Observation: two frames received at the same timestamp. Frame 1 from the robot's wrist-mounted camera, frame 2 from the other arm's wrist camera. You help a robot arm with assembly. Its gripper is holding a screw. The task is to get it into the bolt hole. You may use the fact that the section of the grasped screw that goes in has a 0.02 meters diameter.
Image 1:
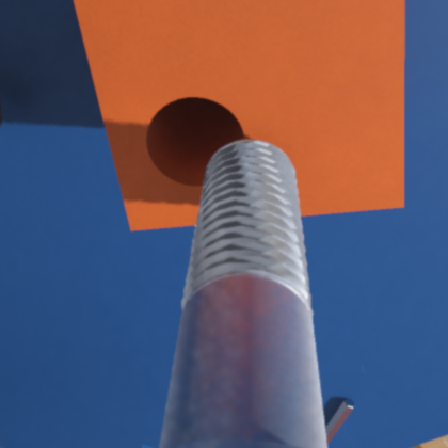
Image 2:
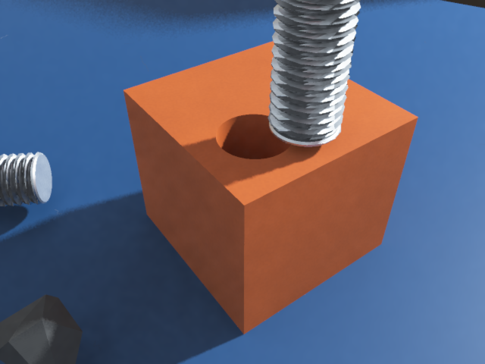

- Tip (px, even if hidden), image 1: (249, 177)
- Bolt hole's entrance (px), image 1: (195, 143)
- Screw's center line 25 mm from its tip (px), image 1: (248, 247)
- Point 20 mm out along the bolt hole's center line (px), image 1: (185, 190)
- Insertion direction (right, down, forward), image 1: [0.04, -0.45, 0.89]
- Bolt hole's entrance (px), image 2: (254, 135)
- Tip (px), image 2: (304, 127)
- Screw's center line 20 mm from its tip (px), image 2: (311, 59)
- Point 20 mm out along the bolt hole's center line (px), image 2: (255, 69)
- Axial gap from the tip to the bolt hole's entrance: 2.8 mm
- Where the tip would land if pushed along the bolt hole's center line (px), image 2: (303, 135)
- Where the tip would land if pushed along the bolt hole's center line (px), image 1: (250, 171)
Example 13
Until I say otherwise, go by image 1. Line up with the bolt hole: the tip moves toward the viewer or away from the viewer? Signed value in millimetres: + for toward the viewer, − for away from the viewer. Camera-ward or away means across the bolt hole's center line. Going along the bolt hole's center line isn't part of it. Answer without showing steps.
5.3
